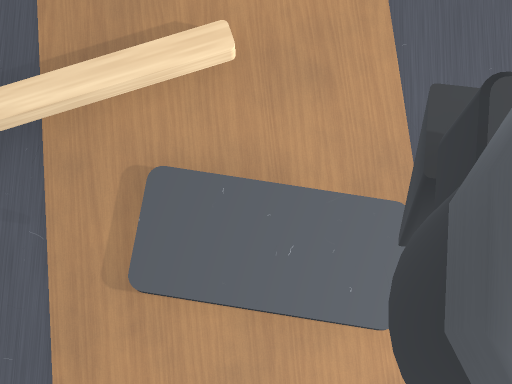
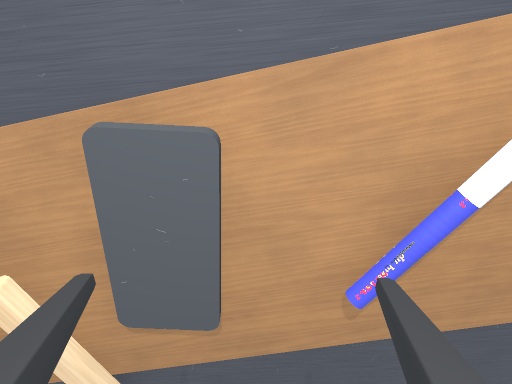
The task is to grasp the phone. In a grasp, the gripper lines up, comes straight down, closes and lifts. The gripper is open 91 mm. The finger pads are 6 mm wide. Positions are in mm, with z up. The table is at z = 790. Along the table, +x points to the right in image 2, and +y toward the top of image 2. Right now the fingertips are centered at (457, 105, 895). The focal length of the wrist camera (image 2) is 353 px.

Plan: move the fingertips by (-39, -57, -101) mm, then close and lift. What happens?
A finger hits the phone on the way in.

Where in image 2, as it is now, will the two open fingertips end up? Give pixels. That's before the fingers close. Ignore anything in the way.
(118, 236) and (257, 238)

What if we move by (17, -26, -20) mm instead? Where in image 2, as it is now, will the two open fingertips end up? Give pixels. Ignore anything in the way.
(169, 292) and (392, 295)
